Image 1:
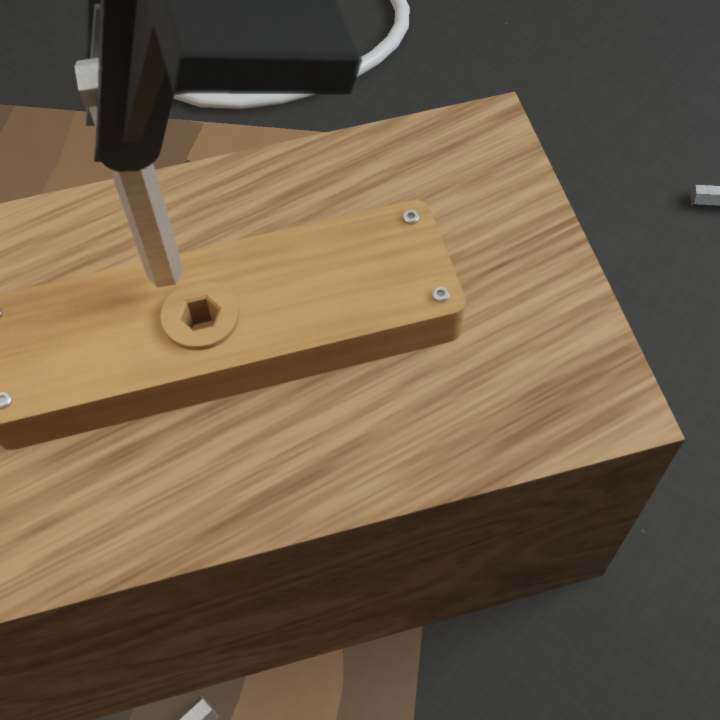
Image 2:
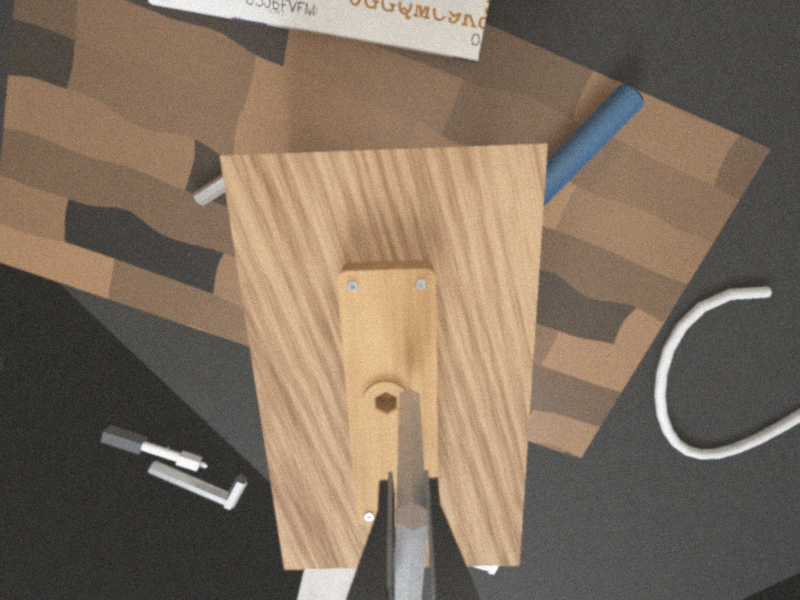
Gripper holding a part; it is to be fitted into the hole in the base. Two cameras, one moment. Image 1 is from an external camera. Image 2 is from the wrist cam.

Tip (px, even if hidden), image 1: (165, 274)
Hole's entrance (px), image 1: (199, 313)
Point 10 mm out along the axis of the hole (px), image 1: (192, 289)
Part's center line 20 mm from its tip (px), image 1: (148, 221)
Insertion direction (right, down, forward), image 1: [0.01, 0.51, 0.86]
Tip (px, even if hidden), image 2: (409, 397)
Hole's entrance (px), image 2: (386, 403)
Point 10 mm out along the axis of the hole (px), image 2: (385, 417)
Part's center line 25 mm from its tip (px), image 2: (409, 439)
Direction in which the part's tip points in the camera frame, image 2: [0.01, -0.32, 0.95]
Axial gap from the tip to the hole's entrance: 5 mm
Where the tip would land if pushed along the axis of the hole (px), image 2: (409, 390)
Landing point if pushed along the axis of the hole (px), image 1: (169, 287)

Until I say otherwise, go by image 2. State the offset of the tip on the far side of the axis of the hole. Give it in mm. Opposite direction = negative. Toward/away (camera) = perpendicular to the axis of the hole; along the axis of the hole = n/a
-6

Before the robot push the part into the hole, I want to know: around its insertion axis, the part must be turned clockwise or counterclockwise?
Counterclockwise

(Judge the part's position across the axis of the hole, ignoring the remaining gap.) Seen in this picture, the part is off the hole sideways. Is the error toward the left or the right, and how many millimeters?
Toward the right, 9 mm
